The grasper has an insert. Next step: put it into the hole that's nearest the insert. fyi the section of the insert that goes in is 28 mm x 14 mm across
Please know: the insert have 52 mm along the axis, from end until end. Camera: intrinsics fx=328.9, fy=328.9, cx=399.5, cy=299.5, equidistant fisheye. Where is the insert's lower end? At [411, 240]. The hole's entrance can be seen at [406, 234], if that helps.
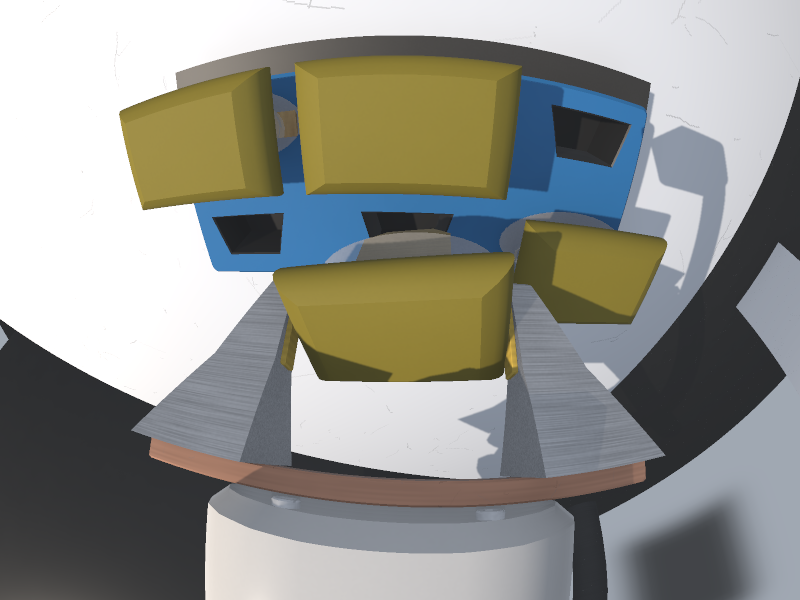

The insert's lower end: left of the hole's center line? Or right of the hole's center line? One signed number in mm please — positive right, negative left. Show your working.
Tip at [411, 240], hole at [406, 234]
Gap along the axis ≈ 3.7 mm
Pushed straight in, it lands at [412, 235]
Its miss has a component of 5.3 px right
Scale that way ≈ 2.72 px/mm
Offset = 5.3 / 2.72 = 1.9 mm
Answer: 1.9

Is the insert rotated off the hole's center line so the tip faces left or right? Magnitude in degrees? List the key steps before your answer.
Tip at [411, 240]
50 mm back along its center line: [394, 340]
If it were straight, that would be at [408, 340]
The difference has a component of 13.2 px left
At about 4.23 px/mm, that's 13.2 / 4.23 = 3.1 mm
Its rear end leans asin(3.1 / 50) = 4° that way, so its tip points right
Answer: right, 4°

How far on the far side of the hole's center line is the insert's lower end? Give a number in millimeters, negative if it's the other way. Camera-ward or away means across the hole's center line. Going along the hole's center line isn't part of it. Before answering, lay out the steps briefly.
Tip at [411, 240], hole at [406, 234]
Gap along the axis ≈ 3.7 mm
Pushed straight in, it lands at [412, 235]
Its miss has a component of 0.7 px away from the camera
Scale that way ≈ 2.41 px/mm
Offset = 0.7 / 2.41 = 0.3 mm
Answer: 0.3

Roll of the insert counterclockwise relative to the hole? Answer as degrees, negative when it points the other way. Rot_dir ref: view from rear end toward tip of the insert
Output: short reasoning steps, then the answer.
Across its tip, its midline runs from [389, 242] to [434, 238]
Matched to the hole, that would run from [389, 239] to [434, 241]
So it's rolled about 9° counterclockwise
Answer: 9

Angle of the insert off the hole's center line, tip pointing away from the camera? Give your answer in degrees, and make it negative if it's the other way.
-1

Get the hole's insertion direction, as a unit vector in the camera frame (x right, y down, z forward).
[0.05, -0.62, 0.78]

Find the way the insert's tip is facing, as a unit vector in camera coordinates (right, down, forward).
[0.11, -0.62, 0.78]

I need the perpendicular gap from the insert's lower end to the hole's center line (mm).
2.0 mm
